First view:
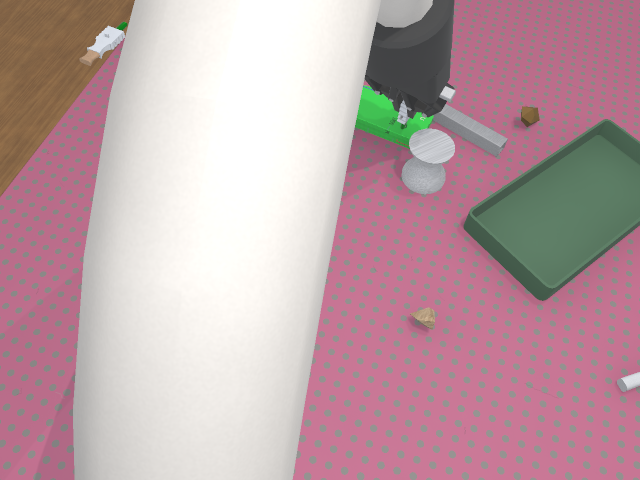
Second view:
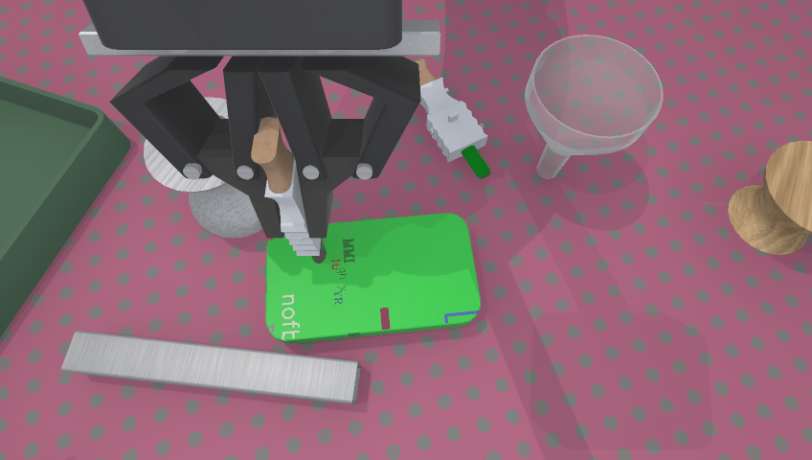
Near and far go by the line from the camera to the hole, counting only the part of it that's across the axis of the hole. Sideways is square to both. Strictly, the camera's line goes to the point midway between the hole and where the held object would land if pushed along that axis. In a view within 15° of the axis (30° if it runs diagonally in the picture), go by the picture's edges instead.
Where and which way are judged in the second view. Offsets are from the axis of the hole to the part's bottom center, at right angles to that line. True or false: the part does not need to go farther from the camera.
True

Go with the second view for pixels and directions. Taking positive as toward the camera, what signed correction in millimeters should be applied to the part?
+2.7 mm

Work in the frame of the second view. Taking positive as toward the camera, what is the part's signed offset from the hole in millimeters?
-2.7 mm

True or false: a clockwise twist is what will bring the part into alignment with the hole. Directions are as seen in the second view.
False

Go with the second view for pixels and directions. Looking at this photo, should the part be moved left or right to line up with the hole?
It should be moved left.

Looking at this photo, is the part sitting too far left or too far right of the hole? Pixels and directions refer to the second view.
It's sitting too far right.

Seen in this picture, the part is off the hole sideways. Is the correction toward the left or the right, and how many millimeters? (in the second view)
Toward the left, 1.2 mm

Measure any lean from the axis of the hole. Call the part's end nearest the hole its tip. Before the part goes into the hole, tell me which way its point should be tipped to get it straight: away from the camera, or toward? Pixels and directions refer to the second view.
Away

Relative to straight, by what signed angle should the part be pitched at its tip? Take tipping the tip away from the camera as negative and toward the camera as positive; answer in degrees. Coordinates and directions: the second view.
-2°
